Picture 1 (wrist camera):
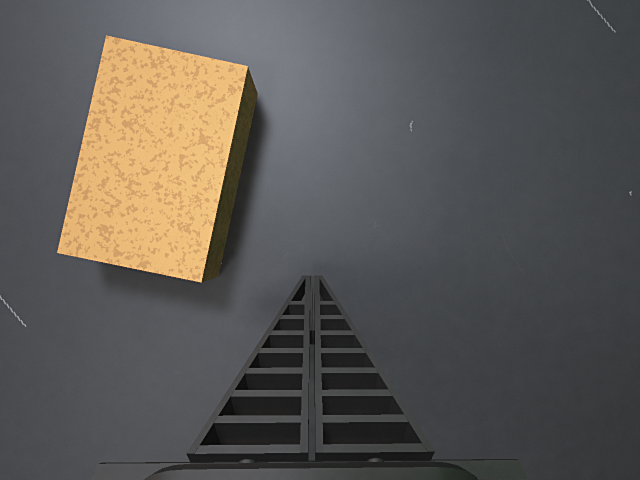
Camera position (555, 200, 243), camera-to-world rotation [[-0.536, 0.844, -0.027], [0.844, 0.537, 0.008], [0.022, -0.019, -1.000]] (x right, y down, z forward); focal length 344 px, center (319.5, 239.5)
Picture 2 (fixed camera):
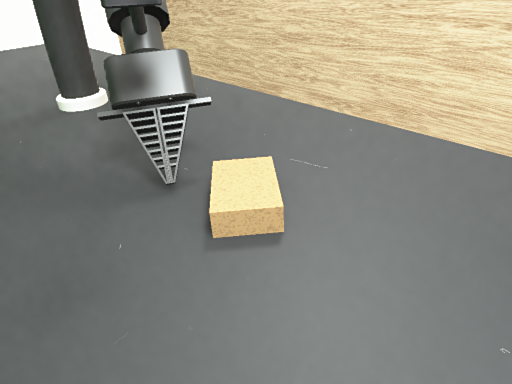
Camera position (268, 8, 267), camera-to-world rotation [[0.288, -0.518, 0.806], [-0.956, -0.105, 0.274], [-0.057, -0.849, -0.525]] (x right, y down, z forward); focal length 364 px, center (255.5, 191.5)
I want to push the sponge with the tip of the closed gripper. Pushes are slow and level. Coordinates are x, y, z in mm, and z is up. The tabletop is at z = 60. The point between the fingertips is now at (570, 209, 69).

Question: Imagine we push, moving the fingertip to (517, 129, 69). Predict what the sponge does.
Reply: It slides, and turns counterclockwise by about 15° (seen from above).

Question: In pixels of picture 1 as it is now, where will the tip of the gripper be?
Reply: (234, 107)

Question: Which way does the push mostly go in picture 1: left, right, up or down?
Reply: up
